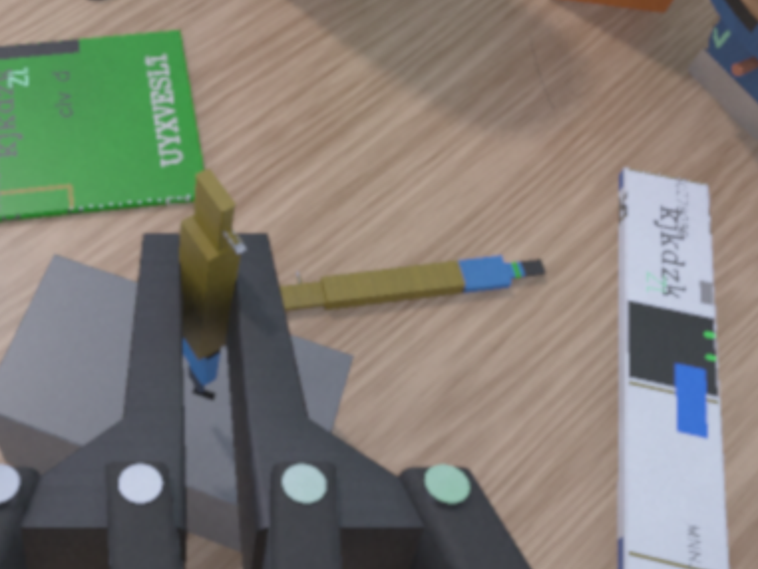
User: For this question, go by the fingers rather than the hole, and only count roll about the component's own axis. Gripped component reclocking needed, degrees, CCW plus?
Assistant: -31°
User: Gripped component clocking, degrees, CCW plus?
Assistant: +31°
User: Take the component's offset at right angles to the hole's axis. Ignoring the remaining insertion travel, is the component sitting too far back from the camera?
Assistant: No.
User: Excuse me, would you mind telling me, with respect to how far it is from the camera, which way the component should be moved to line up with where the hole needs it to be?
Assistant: Farther from the camera
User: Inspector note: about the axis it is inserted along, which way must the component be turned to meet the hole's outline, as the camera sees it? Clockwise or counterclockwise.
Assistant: counterclockwise
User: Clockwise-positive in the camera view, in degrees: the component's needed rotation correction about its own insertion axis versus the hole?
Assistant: -39°
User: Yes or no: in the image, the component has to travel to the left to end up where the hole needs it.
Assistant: No
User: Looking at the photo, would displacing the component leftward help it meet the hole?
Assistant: No
